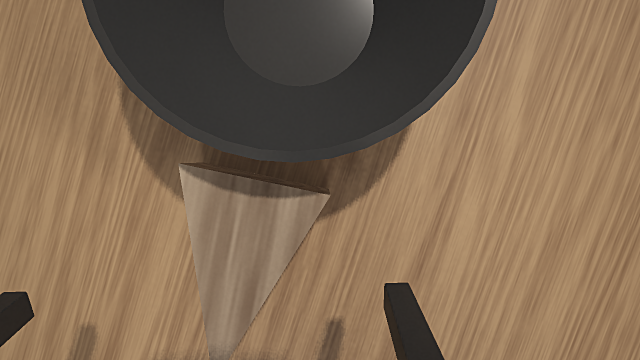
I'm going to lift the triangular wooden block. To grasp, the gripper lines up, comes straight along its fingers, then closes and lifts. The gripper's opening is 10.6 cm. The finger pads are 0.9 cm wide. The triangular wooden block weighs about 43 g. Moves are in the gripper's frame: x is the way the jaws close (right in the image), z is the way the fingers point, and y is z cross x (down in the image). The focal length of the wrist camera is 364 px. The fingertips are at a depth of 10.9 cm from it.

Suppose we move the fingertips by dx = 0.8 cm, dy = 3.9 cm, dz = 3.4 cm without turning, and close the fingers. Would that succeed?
Yes.

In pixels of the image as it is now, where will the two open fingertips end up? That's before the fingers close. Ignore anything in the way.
(134, 330) and (384, 324)

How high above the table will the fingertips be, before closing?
1.8 cm

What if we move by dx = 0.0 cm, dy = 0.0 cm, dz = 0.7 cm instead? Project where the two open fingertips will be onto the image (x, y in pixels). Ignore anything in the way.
(47, 290) and (380, 282)
